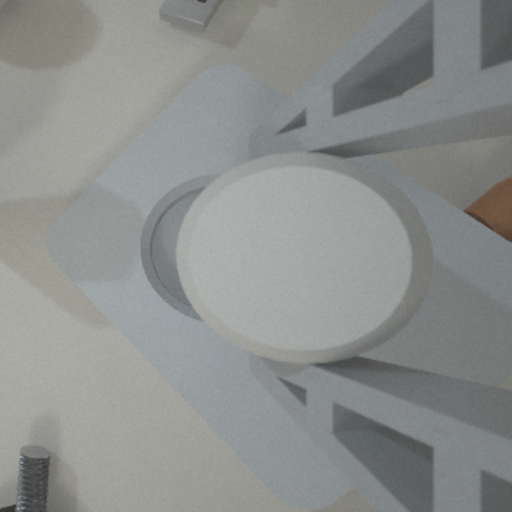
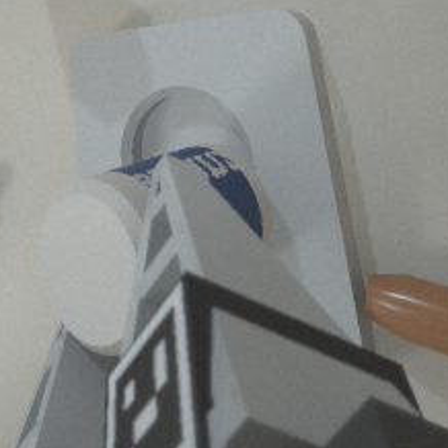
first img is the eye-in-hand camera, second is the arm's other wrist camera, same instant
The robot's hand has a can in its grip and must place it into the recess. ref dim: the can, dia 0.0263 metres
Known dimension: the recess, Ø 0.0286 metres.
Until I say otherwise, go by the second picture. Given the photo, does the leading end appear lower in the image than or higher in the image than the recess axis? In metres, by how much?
Lower, 0.0079 m
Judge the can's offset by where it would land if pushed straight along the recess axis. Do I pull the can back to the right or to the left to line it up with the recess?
left
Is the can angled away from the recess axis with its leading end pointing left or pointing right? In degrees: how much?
Right, 12°
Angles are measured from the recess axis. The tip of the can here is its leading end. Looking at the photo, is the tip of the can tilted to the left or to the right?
To the right.
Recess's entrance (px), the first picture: [220, 247]
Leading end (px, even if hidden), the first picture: [290, 248]
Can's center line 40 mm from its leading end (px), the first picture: [287, 257]
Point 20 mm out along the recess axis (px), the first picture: [225, 235]
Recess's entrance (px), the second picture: [184, 160]
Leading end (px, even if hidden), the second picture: [220, 207]
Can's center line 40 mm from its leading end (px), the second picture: [91, 265]
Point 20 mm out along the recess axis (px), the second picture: [144, 182]
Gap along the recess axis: 0.0025 m
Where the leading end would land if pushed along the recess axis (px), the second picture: [224, 204]
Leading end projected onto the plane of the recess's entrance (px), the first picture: [288, 250]
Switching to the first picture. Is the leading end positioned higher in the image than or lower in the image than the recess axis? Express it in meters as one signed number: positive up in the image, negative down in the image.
-0.0012
